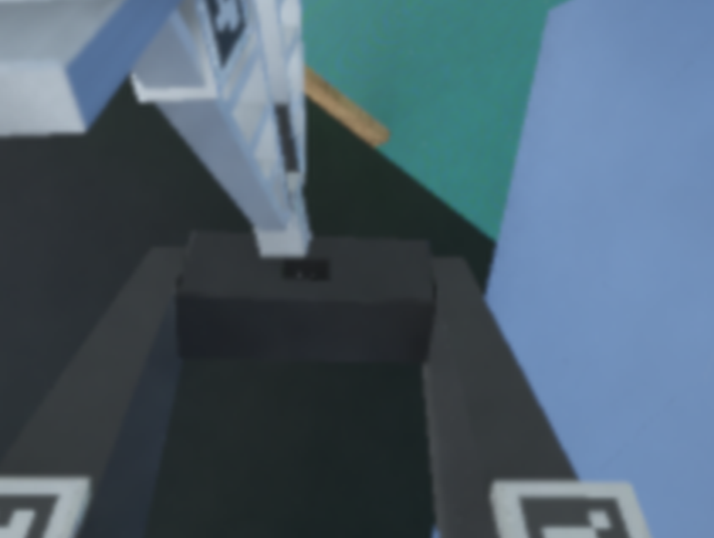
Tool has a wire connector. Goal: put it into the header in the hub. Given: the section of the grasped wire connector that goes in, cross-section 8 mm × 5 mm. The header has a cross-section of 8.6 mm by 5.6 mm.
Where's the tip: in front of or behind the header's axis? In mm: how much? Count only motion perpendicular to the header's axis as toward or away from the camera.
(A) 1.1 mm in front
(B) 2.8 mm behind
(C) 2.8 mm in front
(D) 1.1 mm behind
B

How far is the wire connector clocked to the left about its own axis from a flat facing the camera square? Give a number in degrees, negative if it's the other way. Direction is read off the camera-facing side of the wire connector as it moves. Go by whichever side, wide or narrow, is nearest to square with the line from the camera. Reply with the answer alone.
19.4

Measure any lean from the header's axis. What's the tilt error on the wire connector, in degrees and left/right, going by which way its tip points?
11.2° right

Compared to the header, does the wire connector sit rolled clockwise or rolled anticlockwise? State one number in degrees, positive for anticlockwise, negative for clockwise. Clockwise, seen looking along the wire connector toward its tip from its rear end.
-7.1

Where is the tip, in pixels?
[286, 247]

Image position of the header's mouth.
[306, 268]

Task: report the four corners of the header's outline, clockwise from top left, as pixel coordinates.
[284, 257], [330, 258], [329, 280], [281, 279]

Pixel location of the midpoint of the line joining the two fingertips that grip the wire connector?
[284, 197]

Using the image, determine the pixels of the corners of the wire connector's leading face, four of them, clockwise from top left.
[267, 238], [309, 237], [305, 256], [262, 257]

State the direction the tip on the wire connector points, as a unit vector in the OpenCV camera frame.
[0.09, 0.87, 0.49]

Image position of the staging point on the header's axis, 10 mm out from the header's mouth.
[309, 226]

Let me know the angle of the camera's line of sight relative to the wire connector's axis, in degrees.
49.2°

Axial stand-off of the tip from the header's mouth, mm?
2.6 mm

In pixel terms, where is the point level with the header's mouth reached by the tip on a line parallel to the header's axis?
[285, 257]
